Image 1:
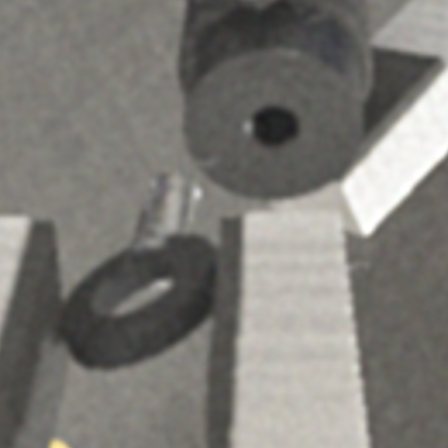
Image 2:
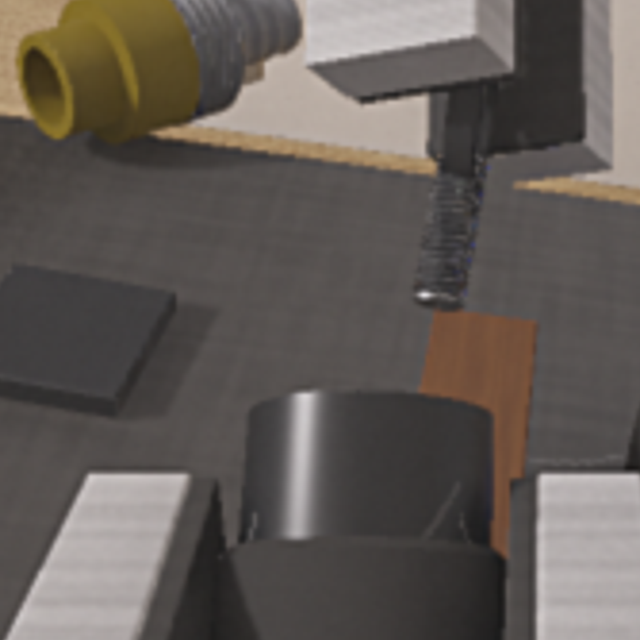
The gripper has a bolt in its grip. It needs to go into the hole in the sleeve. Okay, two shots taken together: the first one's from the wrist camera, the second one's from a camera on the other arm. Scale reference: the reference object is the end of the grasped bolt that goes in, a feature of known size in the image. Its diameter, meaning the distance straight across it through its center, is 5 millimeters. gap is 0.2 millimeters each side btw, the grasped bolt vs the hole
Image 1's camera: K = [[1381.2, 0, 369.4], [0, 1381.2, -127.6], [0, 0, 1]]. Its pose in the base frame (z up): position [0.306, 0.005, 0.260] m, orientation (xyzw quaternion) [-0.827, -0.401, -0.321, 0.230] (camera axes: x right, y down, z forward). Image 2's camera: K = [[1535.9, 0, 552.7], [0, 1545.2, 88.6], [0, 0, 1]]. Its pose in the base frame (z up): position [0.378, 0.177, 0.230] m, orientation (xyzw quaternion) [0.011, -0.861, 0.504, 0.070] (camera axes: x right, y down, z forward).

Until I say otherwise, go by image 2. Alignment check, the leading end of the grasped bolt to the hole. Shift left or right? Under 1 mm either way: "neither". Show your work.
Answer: Leading end at x=437, y=304, hole at x=372, y=416
Gap along the axis ≈ 11.7 mm
Pushed straight in, it lands at x=433, y=436
Its miss has a component of 62.1 px right
Scale that way ≈ 11.95 px/mm
Offset = 62.1 / 11.95 = 5.2 mm
So: Left
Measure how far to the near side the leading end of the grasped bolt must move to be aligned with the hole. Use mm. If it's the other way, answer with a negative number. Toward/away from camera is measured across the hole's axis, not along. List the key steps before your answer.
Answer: Image 2: leading end at x=437, y=304, hole at x=372, y=416
Image 1: leading end at x=174, y=188, hole at x=273, y=127
Let g be the gap along the axis, d the offset away from image 2's camera, and s the offset to the right in image 2
s ≈ 5.2 mm
In image 2 it looks 9.9 mm out along the axis: 0.98 g - 0.19 d = 9.9
In image 1 it looks -9.8 mm across the axis (right is positive): -0.87 d - 0.48 s = -9.8
Solving: g = 11.7 mm, d = 8.4 mm
So: +8.4
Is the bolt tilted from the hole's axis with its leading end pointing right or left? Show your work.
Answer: Leading end at x=437, y=304
20 mm back along its center line: x=473, y=100
If it were straight, that would be at x=444, y=97
The difference has a component of 29.5 px right
At about 10.56 px/mm, that's 29.5 / 10.56 = 2.8 mm
Its rear end leans asin(2.8 / 20) = 8° that way, so its leading end points left
So: Left
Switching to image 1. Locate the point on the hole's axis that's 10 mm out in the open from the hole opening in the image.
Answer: x=271, y=183
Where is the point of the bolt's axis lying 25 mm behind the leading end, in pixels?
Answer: x=129, y=340
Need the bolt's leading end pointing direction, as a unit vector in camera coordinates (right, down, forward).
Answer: [0.01, -0.29, 0.96]
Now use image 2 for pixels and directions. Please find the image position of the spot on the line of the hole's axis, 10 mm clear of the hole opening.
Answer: x=377, y=296
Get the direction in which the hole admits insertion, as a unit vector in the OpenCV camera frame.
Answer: [0.00, 0.92, -0.39]
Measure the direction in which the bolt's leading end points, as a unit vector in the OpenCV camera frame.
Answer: [-0.14, 0.91, -0.40]
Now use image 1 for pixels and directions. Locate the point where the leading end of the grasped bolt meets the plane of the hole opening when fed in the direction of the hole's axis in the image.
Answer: x=183, y=121
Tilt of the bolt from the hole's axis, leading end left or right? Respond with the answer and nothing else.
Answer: Right
